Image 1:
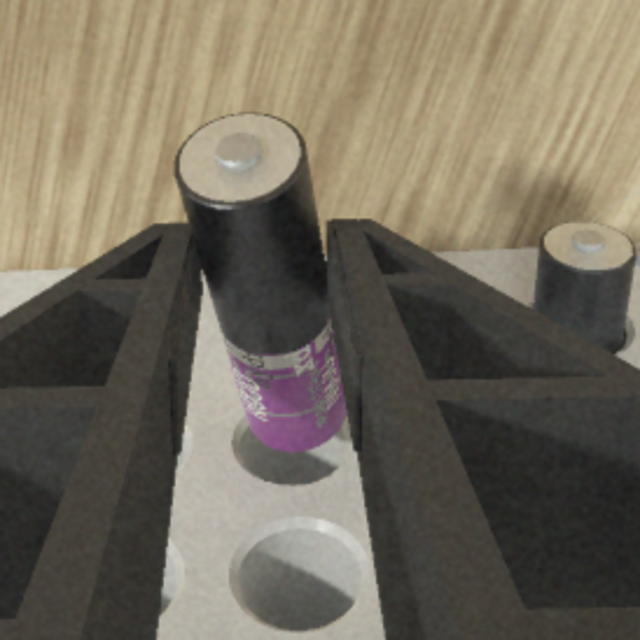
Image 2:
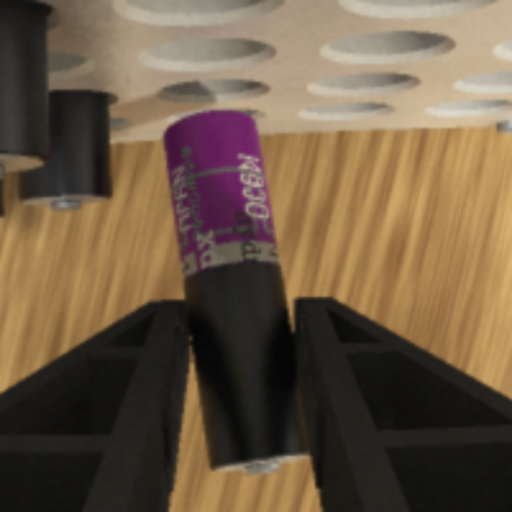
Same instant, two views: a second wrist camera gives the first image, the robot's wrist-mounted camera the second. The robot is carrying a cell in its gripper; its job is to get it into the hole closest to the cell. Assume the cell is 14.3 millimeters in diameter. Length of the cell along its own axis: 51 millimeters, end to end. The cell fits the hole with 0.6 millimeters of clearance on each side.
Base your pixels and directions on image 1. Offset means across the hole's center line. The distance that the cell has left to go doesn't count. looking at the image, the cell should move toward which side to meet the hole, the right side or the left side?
the left side

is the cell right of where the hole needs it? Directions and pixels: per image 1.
yes

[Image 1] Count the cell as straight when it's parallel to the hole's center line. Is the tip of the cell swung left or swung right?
It's swung right.

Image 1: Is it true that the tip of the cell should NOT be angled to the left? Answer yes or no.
no

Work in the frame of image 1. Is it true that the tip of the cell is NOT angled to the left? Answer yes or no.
yes

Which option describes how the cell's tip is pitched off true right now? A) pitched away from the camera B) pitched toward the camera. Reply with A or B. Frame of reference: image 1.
A

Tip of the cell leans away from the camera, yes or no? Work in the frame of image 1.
Yes
